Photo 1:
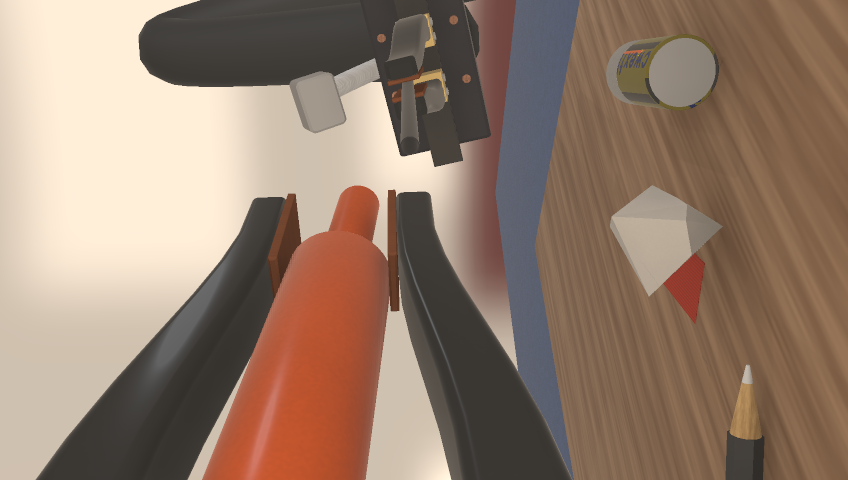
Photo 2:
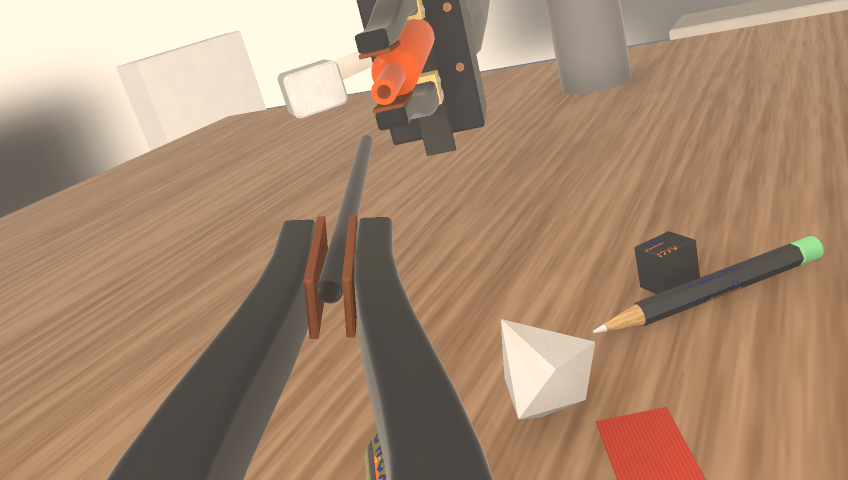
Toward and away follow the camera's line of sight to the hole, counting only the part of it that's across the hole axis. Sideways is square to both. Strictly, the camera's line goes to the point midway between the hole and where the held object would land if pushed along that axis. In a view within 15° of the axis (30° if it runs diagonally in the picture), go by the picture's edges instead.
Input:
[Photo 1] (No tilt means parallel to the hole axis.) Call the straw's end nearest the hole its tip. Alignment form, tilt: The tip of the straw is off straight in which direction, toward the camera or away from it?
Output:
The tip is off straight by 8° toward the camera.
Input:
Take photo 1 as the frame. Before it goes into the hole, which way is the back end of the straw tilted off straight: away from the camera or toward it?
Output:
The back end is tilted 8° away from the camera.
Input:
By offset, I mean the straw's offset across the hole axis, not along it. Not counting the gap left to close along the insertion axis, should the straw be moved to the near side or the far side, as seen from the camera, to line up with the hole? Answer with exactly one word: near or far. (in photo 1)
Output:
far
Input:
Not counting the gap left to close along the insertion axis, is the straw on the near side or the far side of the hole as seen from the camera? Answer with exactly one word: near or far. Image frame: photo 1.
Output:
near
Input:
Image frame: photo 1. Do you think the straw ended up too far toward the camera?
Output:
Yes
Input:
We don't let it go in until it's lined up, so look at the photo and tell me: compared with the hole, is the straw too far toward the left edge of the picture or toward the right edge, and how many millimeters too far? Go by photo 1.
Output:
Toward the right edge, 10.0 mm
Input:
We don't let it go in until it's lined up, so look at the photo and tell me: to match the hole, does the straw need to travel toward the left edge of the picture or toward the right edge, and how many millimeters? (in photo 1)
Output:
Toward the left edge, 10.0 mm
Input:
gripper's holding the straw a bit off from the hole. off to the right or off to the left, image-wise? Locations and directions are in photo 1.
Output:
to the right
